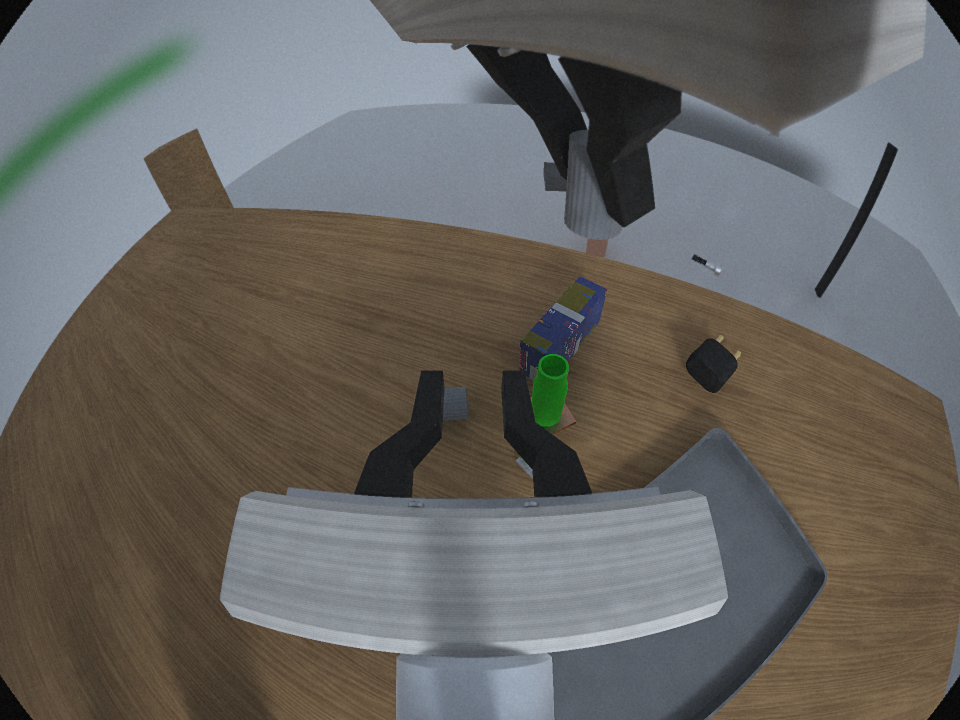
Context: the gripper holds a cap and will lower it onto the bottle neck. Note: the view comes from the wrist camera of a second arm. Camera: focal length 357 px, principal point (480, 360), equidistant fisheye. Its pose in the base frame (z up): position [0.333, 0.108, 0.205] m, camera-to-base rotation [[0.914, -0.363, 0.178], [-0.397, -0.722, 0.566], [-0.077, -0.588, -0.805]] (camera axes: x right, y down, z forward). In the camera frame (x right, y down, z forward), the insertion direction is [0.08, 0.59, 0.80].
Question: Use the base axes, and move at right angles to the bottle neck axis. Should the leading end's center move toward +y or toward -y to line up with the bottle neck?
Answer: +y
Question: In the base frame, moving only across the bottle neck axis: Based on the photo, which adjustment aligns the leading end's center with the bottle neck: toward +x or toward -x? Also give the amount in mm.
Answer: 7.7 mm -x
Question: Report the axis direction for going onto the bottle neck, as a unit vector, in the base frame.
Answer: [0.00, 0.00, -1.00]
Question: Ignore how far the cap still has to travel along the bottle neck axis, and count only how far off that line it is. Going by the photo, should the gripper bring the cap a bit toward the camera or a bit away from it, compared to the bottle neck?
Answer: A bit toward the camera, 3.2 mm.
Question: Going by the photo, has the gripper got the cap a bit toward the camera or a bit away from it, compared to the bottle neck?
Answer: A bit away from the camera, 3.2 mm.
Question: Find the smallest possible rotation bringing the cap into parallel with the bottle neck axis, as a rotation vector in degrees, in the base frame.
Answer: [0, 0, 0]
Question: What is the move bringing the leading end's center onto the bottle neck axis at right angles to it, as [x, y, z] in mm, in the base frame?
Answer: [-7.7, 2.2, 0.0]
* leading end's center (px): (593, 223)
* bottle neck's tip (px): (553, 365)
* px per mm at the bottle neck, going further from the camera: 1.6
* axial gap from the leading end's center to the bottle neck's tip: 83.8 mm
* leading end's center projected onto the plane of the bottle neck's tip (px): (568, 363)
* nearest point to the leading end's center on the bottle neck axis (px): (571, 224)
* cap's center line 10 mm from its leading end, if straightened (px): (596, 198)
